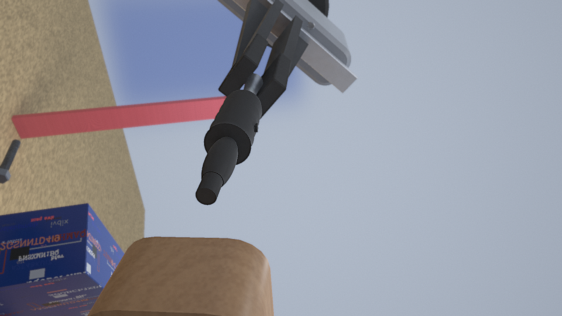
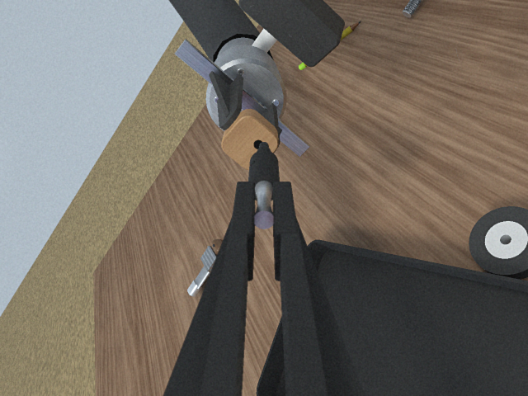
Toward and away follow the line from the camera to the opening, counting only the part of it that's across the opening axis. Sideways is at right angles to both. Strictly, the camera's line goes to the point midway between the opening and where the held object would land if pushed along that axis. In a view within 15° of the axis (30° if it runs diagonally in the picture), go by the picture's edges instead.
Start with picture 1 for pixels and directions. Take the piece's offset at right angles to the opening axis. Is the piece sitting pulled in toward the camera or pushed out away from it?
Pulled in toward the camera, 5.9 mm.

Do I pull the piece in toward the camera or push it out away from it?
Push it out away from the camera, 5.9 mm.

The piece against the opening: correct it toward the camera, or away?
away
